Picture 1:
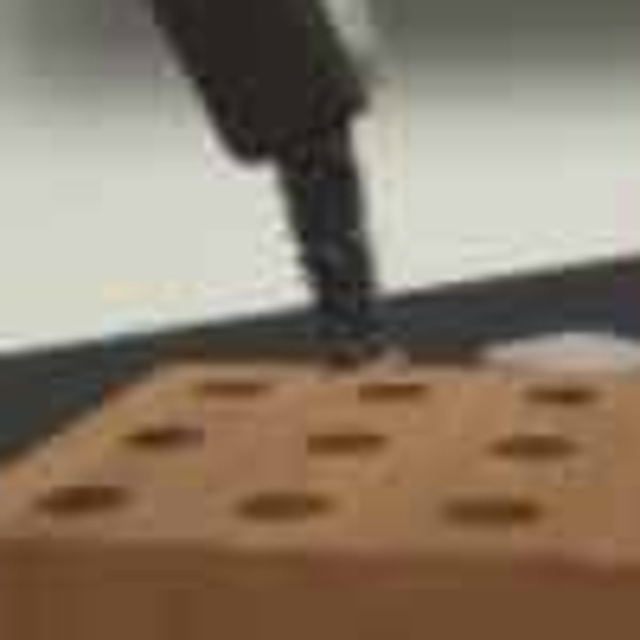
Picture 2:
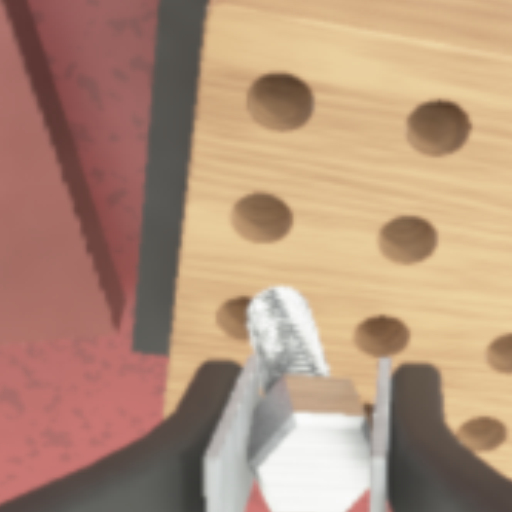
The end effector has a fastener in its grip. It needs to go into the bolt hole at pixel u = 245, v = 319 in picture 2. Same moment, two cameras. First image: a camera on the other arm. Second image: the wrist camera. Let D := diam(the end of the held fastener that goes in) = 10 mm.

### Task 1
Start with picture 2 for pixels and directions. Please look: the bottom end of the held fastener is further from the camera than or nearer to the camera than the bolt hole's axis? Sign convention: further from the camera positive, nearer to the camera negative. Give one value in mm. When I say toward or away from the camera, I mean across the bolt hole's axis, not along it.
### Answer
-14.0

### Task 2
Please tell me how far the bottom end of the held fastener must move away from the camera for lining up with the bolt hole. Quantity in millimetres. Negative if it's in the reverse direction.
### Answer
14.0

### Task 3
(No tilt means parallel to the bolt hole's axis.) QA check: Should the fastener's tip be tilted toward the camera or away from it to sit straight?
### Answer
The tip should be tilted 13° toward the camera.

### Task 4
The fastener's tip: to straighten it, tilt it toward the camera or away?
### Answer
Toward, by 13°.

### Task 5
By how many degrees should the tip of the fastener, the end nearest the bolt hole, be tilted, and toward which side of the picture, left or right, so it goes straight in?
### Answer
9° to the right

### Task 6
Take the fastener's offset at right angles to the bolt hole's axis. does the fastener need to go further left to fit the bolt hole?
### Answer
yes

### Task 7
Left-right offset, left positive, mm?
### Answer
-5.2 mm

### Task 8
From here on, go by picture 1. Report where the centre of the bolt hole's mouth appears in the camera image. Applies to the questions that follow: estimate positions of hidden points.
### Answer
(494, 512)

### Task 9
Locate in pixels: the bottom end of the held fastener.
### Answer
(362, 370)

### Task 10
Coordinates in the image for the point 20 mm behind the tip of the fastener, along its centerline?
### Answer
(319, 180)

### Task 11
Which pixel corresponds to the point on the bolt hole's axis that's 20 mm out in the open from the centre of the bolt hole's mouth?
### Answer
(489, 319)

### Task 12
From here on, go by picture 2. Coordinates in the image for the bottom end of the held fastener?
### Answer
(277, 312)

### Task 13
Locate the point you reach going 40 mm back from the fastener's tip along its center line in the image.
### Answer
(318, 465)

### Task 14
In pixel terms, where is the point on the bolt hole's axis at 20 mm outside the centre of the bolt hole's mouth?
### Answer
(236, 400)

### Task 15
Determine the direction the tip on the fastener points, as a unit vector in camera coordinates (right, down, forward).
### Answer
[-0.24, -0.45, 0.86]

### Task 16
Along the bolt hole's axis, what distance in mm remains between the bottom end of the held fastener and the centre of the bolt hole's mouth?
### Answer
13.5 mm

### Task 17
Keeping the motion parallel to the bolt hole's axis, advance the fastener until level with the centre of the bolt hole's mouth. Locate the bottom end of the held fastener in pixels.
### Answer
(281, 259)

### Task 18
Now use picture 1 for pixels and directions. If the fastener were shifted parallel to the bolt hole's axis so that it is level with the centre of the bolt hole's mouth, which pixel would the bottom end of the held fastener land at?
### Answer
(368, 495)
